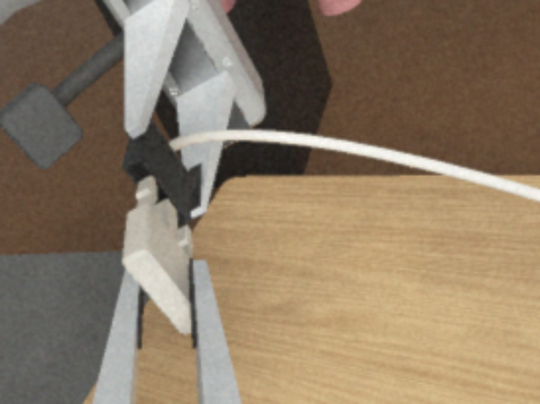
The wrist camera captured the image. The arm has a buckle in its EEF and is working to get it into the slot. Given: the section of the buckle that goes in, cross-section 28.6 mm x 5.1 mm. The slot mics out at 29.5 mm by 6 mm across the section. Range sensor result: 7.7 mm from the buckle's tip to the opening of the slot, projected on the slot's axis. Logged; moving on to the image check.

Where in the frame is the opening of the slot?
(157, 195)
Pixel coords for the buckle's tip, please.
(165, 207)
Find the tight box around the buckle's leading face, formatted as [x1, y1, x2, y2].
[138, 175, 191, 237]
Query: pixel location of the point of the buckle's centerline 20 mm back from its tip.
(165, 243)
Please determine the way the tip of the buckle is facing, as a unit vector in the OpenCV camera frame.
[-0.01, -0.60, 0.80]
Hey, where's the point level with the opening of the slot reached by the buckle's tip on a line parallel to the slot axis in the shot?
(167, 194)
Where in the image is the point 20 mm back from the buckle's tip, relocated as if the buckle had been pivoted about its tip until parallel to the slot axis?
(160, 247)
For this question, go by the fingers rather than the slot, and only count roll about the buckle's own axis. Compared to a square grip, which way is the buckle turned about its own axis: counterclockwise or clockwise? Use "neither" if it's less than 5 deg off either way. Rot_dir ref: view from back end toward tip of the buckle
Counterclockwise
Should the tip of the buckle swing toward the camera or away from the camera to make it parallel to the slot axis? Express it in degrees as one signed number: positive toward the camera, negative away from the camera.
5
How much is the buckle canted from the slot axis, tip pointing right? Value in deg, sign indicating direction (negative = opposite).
-4
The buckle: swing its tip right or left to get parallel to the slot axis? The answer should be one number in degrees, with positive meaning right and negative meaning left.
4
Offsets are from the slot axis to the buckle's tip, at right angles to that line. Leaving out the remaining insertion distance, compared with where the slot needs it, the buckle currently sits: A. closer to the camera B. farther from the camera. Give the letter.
A
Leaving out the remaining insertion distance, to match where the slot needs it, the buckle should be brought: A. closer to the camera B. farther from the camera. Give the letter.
B
